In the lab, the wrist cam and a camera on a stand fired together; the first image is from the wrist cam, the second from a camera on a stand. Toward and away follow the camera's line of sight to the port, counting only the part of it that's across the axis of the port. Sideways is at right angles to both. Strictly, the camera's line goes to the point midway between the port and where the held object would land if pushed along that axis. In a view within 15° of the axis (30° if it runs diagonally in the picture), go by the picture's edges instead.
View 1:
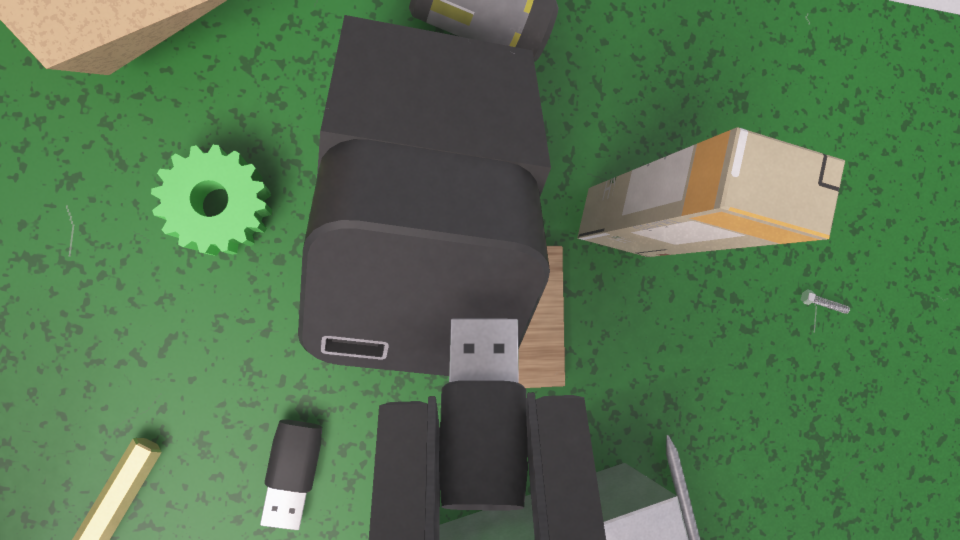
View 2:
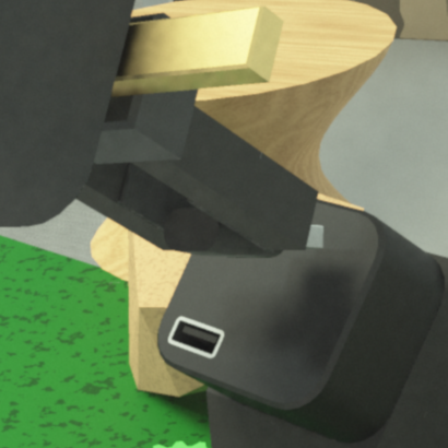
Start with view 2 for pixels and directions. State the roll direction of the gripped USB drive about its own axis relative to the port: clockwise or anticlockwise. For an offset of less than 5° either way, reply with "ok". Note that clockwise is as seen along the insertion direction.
Anticlockwise

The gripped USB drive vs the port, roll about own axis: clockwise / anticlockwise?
Anticlockwise

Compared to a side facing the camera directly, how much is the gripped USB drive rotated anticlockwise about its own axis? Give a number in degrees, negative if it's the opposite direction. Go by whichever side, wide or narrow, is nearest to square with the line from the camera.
5

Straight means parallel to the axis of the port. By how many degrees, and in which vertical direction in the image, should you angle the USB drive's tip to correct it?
18° down

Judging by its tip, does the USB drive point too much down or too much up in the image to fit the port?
up

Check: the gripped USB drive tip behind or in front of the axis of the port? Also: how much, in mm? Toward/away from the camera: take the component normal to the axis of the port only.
17.4 mm in front

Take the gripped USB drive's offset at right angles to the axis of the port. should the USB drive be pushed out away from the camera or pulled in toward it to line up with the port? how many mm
pushed out away from the camera, 17.4 mm
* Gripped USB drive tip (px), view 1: (484, 322)
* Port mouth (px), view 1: (354, 347)
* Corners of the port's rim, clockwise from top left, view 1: (325, 337), (385, 344), (382, 357), (324, 351)
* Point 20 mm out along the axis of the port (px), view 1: (345, 432)
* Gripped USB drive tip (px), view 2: (298, 237)
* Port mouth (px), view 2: (195, 337)
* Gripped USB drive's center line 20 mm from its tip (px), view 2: (232, 232)
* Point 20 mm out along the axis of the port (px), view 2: (138, 305)
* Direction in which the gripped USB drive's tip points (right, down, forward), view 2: [0.78, 0.02, 0.63]
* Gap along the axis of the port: 9.5 mm
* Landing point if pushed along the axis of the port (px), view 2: (324, 254)
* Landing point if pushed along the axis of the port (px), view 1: (482, 283)
